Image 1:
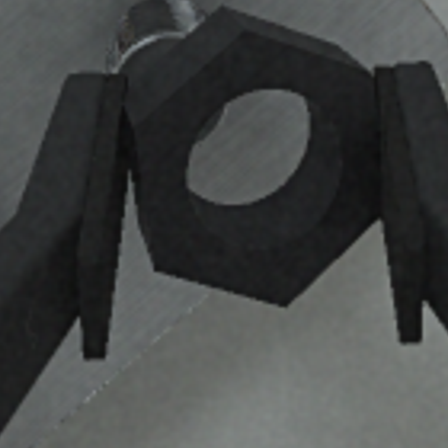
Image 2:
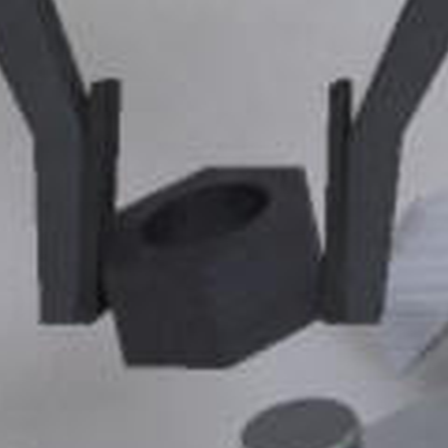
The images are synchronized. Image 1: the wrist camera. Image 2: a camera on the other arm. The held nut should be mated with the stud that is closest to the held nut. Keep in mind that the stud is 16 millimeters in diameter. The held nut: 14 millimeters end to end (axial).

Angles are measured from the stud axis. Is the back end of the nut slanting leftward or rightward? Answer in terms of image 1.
It slants rightward.
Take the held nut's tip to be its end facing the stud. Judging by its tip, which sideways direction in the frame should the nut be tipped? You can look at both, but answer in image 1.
Right
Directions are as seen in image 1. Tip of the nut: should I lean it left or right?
Right.
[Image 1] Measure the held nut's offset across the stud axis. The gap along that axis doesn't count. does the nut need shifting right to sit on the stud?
no
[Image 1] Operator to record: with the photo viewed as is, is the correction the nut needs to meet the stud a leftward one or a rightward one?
Leftward
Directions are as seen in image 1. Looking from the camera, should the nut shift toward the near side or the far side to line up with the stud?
Near side
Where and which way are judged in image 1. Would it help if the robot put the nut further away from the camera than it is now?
No
